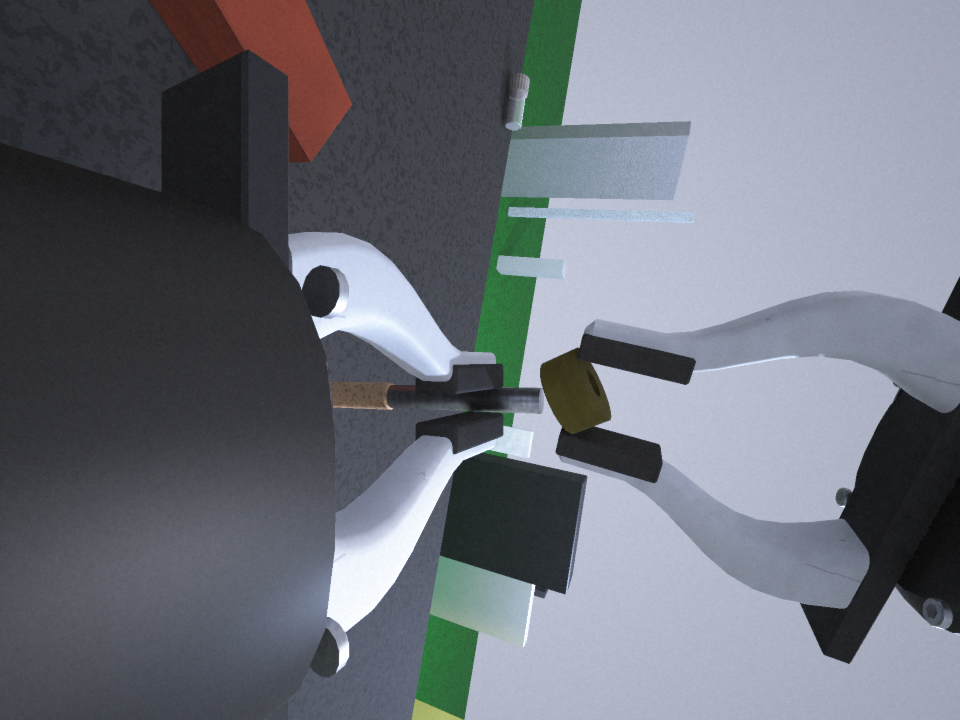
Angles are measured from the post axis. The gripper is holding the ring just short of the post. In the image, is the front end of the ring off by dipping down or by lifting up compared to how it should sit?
down
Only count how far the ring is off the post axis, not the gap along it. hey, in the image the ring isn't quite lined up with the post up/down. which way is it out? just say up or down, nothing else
up
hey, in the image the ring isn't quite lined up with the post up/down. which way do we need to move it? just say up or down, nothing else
down
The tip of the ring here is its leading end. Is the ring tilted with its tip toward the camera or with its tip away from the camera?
It's tilted 9° with its tip away from the camera.
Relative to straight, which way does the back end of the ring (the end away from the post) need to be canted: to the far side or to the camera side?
Far side
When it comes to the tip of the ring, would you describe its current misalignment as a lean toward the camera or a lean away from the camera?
Away
